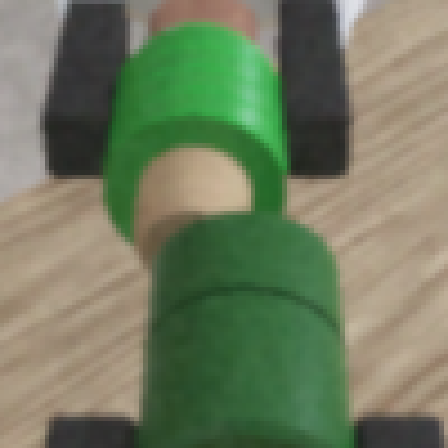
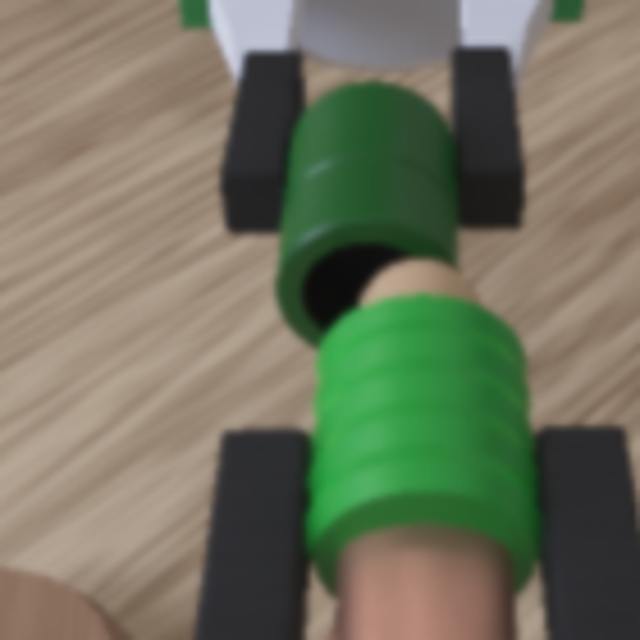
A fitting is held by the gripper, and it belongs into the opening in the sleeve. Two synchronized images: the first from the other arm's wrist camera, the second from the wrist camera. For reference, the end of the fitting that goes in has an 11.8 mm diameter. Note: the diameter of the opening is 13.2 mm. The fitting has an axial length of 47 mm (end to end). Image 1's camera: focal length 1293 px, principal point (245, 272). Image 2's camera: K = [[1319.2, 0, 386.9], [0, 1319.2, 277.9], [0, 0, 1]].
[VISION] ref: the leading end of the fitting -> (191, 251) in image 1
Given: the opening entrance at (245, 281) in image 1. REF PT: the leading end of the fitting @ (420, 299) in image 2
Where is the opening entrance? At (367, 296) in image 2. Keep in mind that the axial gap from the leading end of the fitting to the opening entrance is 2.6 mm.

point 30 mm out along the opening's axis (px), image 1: (245, 107)
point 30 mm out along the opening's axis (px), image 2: (358, 525)
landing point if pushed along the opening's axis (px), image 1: (191, 268)
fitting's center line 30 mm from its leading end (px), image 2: (424, 550)
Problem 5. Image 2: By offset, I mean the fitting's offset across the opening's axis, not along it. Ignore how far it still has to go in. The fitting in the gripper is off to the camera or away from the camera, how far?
To the camera, 1.8 mm.
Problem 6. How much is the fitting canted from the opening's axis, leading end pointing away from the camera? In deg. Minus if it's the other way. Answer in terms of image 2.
-3
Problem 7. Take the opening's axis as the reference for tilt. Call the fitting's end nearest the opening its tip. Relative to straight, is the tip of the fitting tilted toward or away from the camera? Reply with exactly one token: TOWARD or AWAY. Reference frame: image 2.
TOWARD
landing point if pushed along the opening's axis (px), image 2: (420, 282)
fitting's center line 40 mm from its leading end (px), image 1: (201, 54)
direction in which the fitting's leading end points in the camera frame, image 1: [0.00, 0.62, -0.78]
